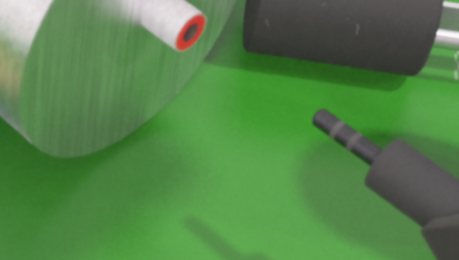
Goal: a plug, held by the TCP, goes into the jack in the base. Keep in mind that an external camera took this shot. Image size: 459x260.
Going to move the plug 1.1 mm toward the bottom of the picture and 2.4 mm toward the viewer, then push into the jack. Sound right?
Yes. It's already straight, so go ahead.
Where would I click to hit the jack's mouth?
(190, 32)
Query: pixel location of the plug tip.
(316, 115)
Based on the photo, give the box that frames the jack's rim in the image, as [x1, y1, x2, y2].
[182, 22, 198, 42]
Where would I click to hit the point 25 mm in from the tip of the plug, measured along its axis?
(439, 202)
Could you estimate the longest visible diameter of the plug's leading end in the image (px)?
14 px
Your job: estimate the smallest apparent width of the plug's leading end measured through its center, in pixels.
5 px
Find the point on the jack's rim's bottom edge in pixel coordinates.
(183, 41)
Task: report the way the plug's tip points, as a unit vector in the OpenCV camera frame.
[-0.67, -0.53, 0.52]
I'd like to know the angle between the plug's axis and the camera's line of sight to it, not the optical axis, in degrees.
70.5°
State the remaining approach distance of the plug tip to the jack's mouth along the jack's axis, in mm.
27.6 mm
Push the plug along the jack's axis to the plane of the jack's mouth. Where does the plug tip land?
(199, 31)
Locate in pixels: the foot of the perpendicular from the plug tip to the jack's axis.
(308, 117)
